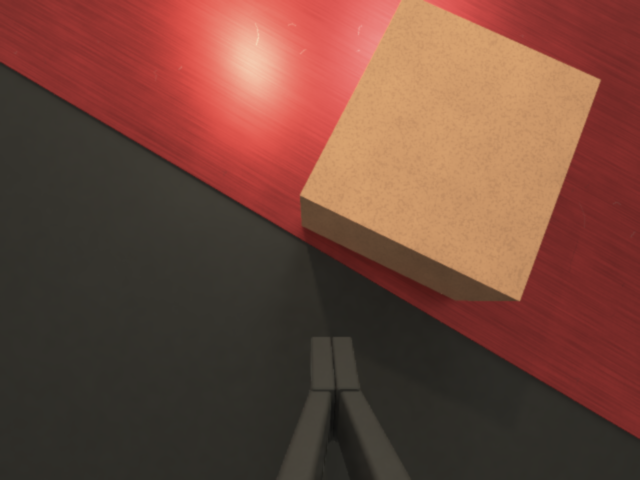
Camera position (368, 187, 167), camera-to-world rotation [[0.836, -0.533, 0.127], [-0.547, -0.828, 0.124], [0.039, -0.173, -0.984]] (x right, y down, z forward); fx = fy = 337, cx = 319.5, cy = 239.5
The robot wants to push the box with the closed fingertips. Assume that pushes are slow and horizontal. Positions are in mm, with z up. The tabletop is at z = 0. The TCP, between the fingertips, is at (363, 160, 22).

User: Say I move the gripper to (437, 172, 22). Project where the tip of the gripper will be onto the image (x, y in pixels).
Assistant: (454, 242)

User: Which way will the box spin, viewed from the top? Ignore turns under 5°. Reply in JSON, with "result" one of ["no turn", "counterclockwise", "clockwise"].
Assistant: {"result": "counterclockwise"}

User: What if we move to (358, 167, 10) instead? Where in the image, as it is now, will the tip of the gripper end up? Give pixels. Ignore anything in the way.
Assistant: (310, 350)

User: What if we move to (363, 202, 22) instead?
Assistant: (276, 276)
